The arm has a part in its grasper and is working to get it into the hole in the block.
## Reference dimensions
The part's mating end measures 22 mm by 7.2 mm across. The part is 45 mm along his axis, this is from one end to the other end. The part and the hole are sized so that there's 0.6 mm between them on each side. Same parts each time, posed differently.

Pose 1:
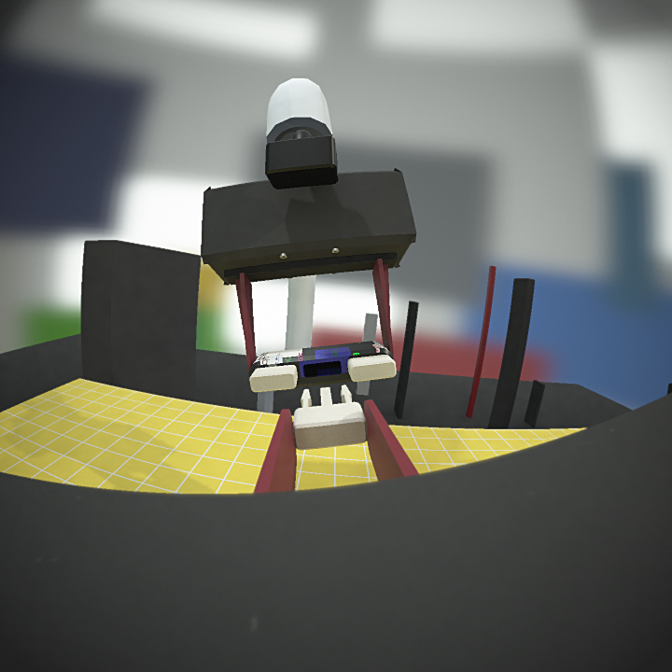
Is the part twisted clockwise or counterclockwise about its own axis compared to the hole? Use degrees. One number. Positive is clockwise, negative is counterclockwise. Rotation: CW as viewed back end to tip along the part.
0

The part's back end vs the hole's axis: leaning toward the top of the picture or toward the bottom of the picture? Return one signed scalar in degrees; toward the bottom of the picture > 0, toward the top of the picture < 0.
0

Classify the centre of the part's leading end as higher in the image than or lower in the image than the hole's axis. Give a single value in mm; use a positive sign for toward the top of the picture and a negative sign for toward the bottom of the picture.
-0.4
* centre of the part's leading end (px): x=325, y=394
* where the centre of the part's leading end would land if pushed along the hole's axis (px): x=322, y=369

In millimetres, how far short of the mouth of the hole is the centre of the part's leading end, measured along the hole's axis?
Can't tell exactly from nearly end-on: roughly 35 to 56 mm. A look from the side would help.

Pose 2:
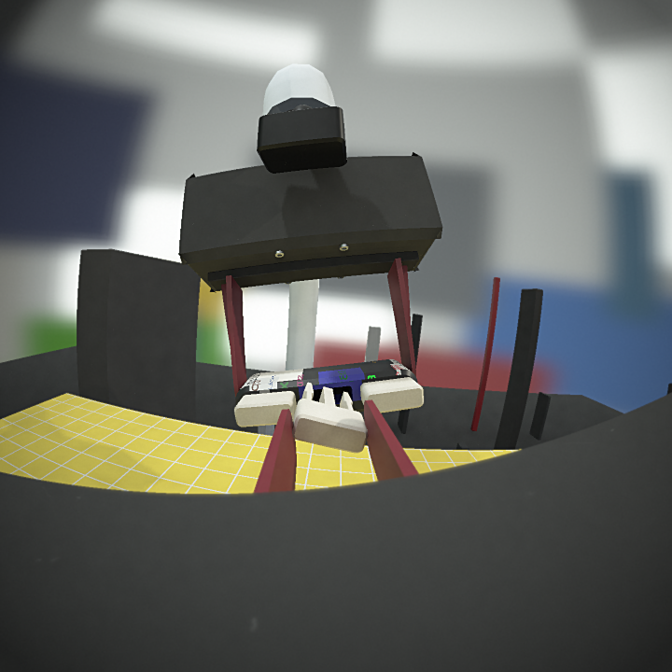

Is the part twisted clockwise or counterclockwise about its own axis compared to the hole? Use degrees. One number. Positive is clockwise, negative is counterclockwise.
22

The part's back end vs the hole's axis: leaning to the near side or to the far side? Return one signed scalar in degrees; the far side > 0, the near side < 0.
2

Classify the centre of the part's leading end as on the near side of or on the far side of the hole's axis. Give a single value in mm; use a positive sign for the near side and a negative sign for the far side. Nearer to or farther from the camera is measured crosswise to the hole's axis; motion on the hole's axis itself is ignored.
1.6
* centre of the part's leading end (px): x=325, y=394
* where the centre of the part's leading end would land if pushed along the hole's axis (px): x=325, y=393
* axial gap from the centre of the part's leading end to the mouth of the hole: 1.3 mm

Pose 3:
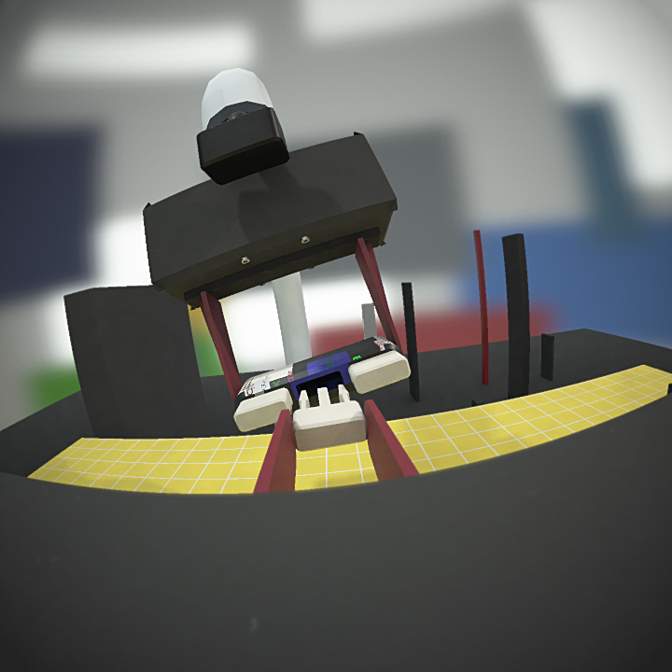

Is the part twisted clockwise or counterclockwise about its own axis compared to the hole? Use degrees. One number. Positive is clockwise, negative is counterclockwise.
10

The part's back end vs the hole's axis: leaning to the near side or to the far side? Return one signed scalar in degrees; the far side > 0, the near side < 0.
0

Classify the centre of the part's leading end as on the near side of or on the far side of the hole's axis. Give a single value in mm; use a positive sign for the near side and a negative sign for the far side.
-2.3
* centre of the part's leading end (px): x=323, y=394
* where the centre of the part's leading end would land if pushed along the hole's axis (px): x=322, y=389
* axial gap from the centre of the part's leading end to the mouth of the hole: 8.0 mm

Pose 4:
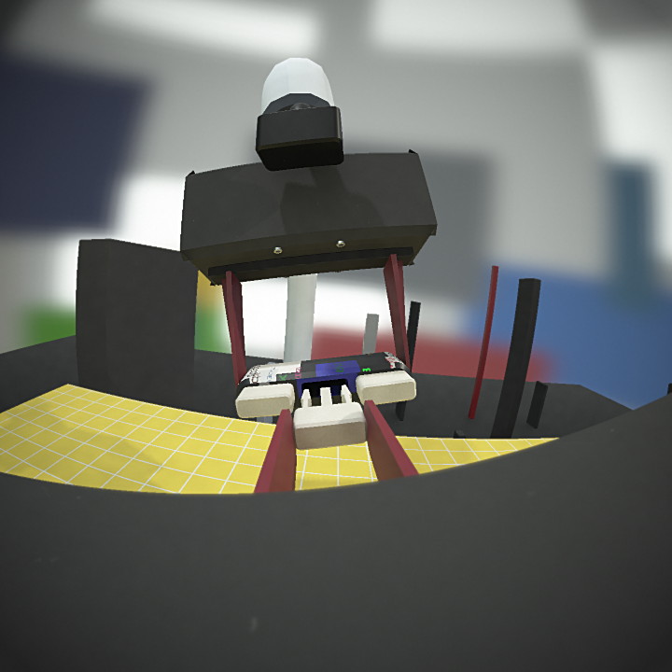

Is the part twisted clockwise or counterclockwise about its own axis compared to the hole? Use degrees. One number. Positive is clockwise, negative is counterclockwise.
0

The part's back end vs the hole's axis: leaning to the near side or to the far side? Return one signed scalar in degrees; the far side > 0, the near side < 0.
0

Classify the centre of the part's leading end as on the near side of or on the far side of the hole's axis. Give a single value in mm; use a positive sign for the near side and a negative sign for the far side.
0.0
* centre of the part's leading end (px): x=325, y=394
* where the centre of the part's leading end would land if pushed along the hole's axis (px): x=325, y=388
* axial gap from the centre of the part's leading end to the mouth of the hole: 9.0 mm

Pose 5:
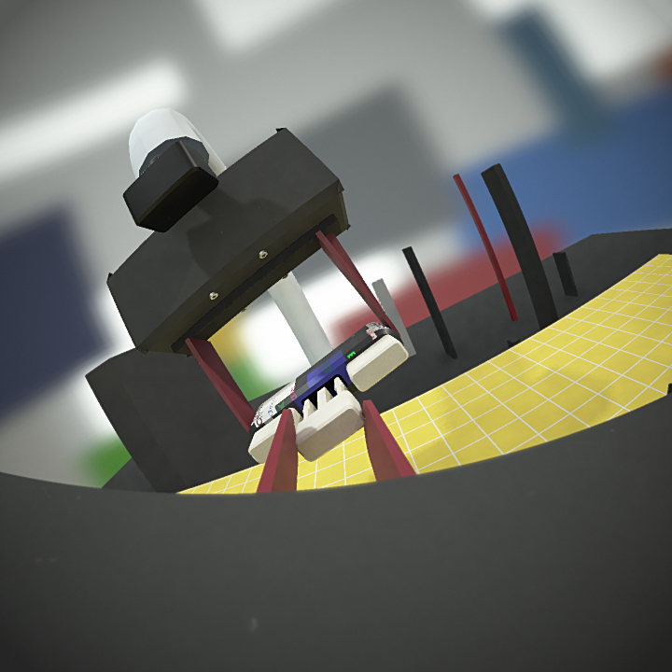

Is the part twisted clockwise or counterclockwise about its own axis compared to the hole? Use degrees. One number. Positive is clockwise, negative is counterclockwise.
0

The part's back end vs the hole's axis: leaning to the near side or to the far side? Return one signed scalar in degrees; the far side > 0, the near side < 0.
0

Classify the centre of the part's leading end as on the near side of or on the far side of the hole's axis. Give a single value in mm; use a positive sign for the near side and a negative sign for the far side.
-0.2
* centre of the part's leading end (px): x=325, y=394
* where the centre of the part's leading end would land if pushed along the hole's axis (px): x=325, y=394
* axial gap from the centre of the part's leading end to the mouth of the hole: 0.7 mm

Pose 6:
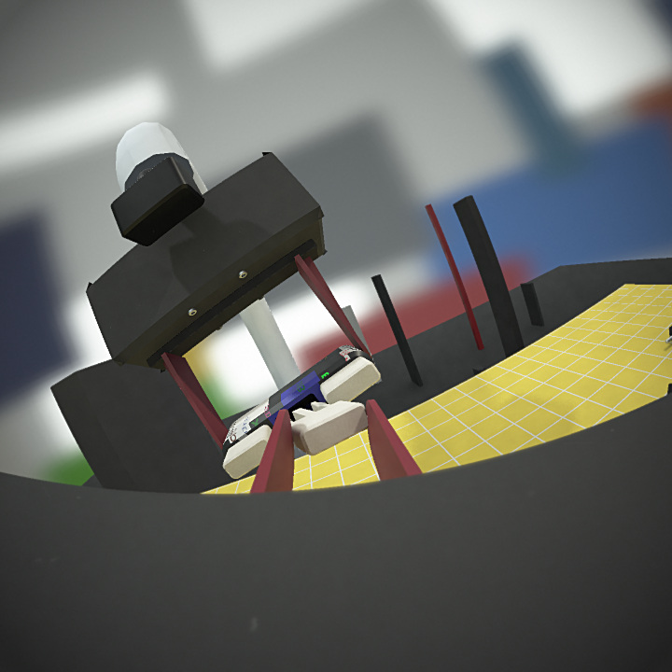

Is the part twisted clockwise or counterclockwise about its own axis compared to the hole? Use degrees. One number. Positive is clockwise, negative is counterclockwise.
16

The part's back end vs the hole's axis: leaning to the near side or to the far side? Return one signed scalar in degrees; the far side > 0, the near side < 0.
-9

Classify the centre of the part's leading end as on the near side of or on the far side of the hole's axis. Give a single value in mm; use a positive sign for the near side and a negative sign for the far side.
-0.2
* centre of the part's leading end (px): x=298, y=416
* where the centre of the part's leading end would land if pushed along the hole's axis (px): x=298, y=412
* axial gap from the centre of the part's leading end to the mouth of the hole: 6.2 mm

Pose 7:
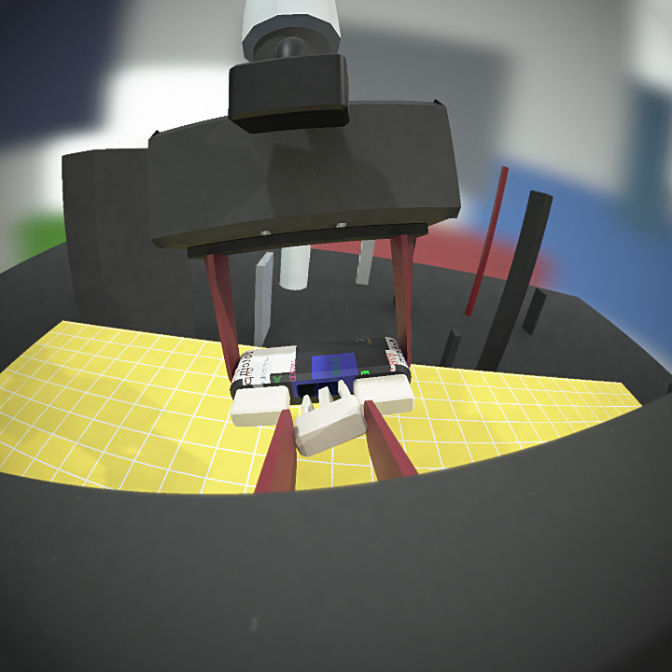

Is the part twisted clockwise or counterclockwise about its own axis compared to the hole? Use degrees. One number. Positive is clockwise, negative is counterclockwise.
-18

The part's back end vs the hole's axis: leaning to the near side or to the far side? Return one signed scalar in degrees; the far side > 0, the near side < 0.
-20

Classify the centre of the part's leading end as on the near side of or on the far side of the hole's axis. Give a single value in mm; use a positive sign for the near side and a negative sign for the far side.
0.1
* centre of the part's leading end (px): x=325, y=394
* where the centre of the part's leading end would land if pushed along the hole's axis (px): x=325, y=389
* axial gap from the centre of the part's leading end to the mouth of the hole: 4.0 mm

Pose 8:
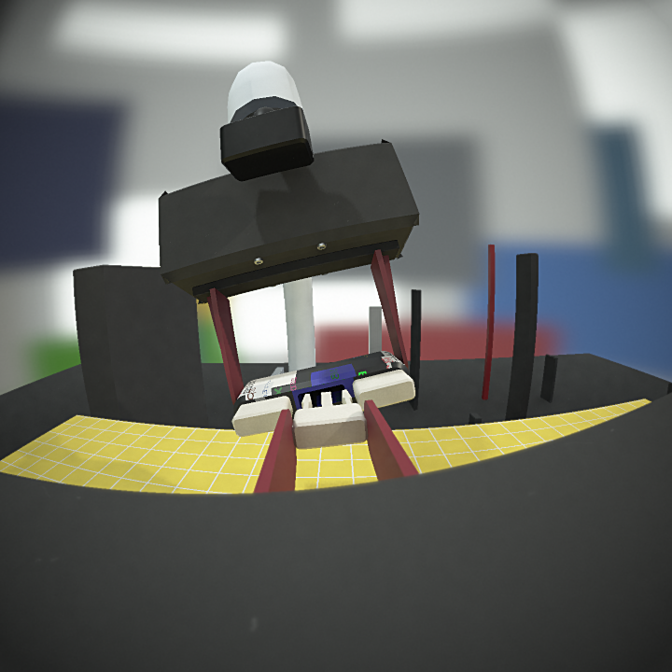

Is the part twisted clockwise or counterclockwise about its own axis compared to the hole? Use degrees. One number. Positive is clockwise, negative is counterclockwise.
7

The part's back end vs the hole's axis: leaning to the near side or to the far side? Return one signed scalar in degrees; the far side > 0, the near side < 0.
-4

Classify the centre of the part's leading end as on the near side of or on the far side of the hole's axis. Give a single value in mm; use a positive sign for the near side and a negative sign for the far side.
0.3
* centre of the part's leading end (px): x=326, y=399
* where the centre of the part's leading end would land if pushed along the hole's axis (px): x=326, y=396
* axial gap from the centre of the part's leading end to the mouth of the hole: 4.1 mm
